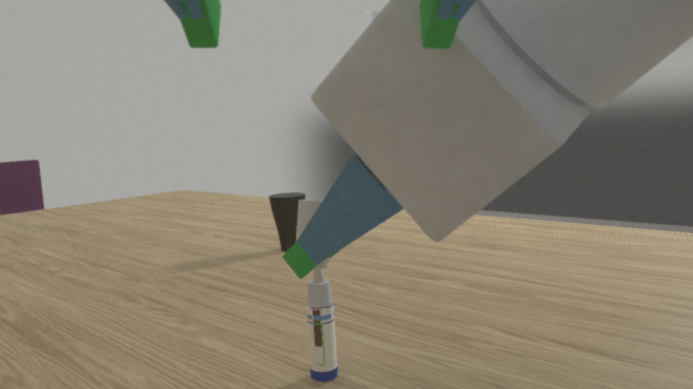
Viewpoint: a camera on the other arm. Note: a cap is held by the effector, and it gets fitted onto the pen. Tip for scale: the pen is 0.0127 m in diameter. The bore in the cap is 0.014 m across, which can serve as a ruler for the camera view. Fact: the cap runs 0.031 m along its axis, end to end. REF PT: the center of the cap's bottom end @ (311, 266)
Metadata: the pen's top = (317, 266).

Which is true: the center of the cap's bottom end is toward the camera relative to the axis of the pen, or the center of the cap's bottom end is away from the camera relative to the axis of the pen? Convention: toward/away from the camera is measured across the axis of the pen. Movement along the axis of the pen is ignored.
Toward
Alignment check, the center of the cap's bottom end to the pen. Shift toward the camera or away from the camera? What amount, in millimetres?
Away, 16.7 mm
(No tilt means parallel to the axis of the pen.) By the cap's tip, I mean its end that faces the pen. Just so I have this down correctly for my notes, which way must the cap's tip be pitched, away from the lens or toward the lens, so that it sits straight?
Away
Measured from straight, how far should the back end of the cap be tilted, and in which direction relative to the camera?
7°, toward the camera
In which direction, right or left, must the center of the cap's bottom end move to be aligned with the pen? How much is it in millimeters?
Right, 3.0 mm
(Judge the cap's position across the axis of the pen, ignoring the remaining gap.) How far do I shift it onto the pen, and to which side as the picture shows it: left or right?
3.0 mm to the right
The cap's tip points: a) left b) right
a
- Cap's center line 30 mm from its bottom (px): (315, 203)
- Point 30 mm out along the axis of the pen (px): (314, 208)
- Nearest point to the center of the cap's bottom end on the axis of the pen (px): (317, 257)
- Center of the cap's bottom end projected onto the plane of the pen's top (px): (312, 275)
